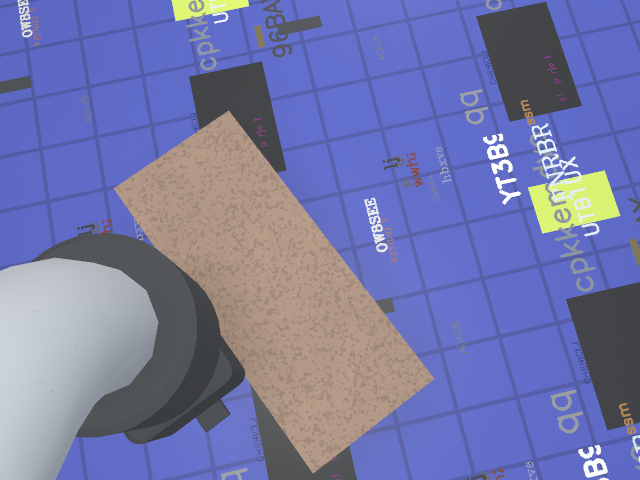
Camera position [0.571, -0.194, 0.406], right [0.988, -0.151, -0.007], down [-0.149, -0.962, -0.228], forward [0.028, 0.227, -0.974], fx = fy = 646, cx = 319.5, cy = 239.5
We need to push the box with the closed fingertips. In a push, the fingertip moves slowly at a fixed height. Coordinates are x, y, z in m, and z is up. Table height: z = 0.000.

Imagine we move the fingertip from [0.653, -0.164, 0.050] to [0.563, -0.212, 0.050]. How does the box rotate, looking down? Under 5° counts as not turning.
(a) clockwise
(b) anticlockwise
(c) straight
a

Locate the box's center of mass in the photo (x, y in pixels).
[272, 289]
